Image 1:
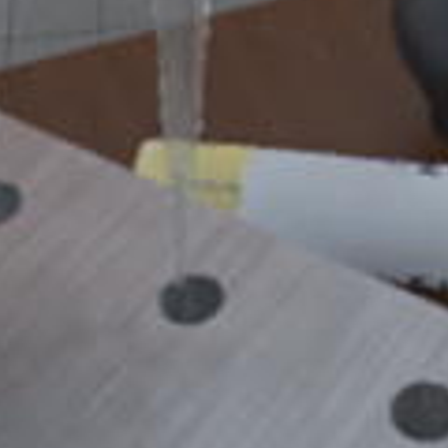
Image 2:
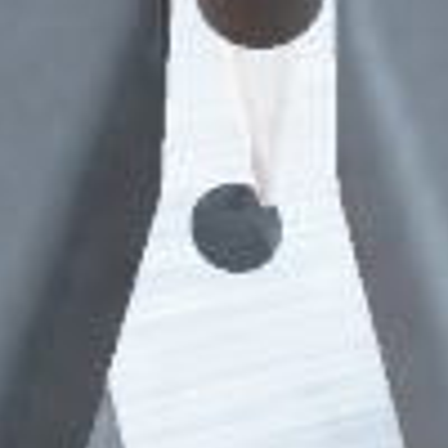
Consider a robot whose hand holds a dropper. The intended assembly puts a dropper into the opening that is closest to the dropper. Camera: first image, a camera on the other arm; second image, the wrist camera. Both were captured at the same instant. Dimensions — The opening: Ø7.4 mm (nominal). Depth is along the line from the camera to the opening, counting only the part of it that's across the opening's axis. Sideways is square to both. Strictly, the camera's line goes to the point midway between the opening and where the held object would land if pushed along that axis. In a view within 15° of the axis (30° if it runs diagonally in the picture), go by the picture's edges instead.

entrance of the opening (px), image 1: (191, 299)
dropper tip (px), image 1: (180, 284)
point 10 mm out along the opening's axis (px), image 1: (183, 235)
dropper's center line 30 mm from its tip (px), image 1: (181, 36)
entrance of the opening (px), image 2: (236, 227)
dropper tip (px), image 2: (266, 199)
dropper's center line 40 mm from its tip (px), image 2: (261, 12)
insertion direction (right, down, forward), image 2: [-0.21, 0.54, 0.81]
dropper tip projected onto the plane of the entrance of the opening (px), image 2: (256, 219)
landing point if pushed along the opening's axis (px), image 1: (184, 310)
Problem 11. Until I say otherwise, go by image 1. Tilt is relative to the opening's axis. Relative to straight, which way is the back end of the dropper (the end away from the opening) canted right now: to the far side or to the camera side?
Far side
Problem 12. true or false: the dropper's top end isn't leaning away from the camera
false
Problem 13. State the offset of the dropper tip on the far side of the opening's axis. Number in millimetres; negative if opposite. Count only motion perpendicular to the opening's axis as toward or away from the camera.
-1.5
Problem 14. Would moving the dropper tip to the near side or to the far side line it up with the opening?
far side
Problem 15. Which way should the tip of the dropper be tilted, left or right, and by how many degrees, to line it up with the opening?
Right, 7 degrees
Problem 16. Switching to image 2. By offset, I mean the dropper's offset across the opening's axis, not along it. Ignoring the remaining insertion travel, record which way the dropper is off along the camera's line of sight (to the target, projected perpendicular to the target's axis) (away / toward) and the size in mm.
Away, 1.3 mm
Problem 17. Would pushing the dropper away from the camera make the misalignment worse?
Yes
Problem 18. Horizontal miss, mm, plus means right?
1.2 mm
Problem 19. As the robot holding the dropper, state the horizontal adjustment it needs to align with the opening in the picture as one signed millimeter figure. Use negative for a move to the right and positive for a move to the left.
+1.2 mm
